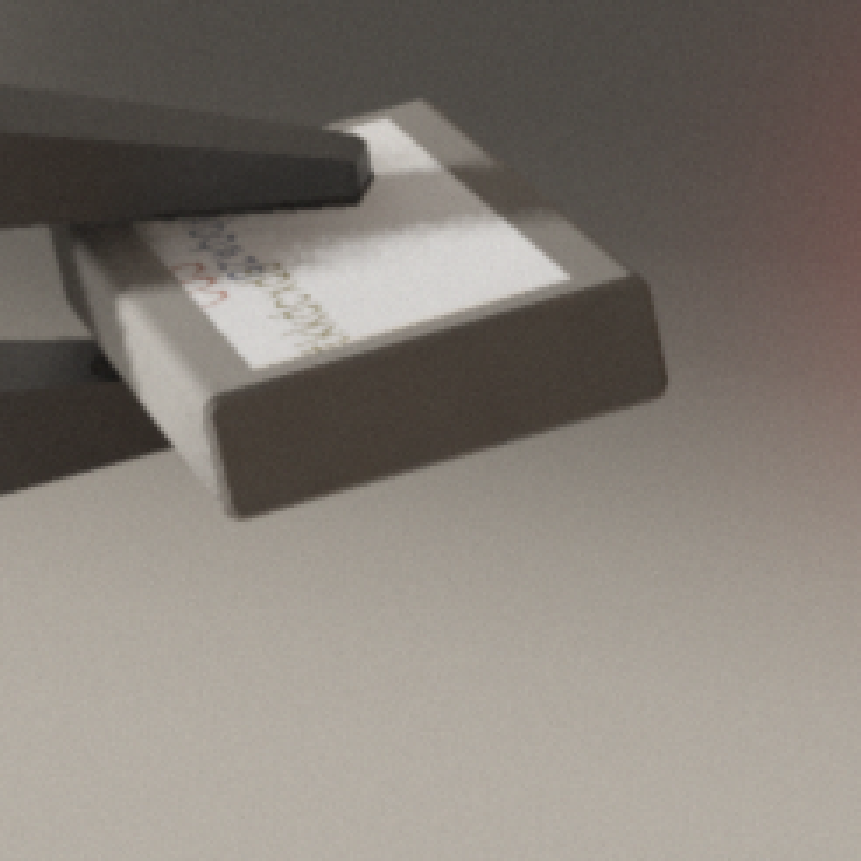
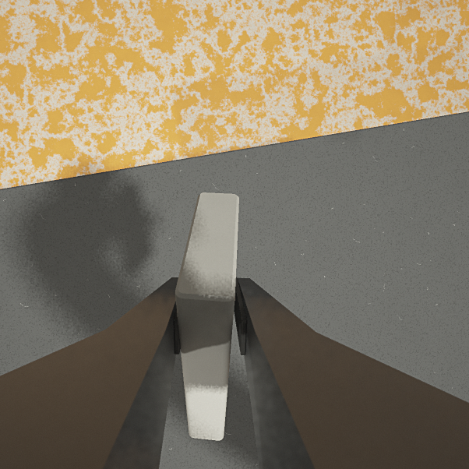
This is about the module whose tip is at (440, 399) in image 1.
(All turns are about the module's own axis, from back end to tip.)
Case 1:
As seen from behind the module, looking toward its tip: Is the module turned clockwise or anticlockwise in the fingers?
clockwise
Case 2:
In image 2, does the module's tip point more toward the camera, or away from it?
away
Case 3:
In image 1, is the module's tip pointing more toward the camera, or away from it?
toward
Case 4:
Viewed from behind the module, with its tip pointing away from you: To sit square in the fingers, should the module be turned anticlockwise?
yes
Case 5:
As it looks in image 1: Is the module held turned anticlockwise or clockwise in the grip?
anticlockwise
